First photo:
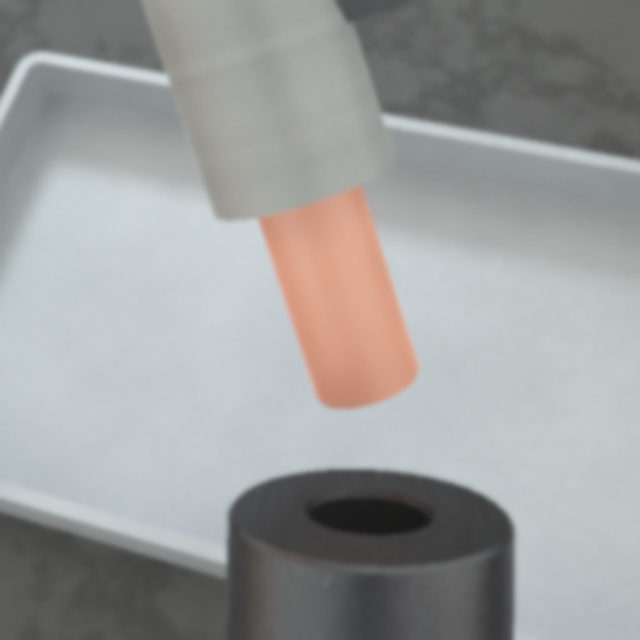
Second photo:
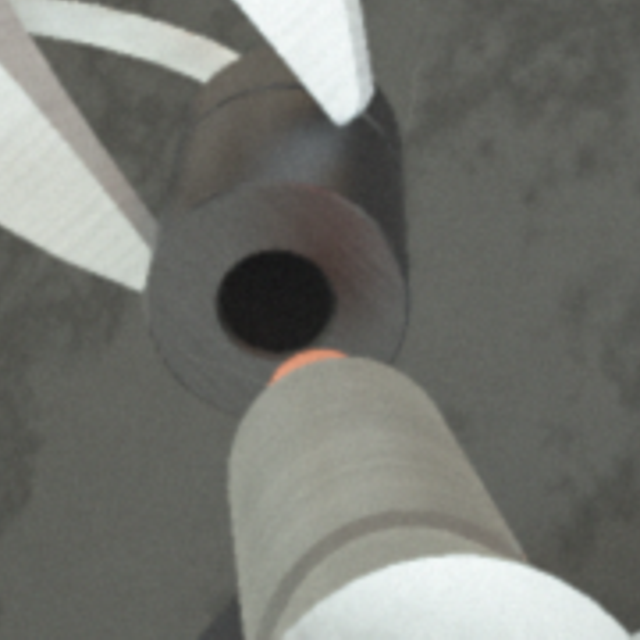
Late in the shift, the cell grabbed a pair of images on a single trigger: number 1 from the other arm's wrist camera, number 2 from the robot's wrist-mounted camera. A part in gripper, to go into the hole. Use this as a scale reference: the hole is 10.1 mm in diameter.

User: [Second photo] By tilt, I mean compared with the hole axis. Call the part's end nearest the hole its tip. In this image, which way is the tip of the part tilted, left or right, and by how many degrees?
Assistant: Left, 5 degrees
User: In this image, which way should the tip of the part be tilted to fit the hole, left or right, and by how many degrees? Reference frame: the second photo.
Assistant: Right, 5 degrees
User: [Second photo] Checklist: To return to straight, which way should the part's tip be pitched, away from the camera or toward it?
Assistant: The tip should be pitched 20° toward the camera.
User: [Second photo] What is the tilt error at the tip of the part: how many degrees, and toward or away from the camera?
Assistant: 20° away from the camera
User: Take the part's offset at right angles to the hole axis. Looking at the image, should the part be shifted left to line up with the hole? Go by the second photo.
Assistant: Yes
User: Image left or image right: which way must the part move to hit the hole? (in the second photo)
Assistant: Image left
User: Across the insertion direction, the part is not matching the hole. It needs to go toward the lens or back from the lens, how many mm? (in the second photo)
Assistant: Toward the lens, 3.8 mm.
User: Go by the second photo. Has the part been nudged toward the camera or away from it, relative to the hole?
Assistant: Away from it
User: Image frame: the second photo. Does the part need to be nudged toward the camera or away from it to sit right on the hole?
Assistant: Toward it
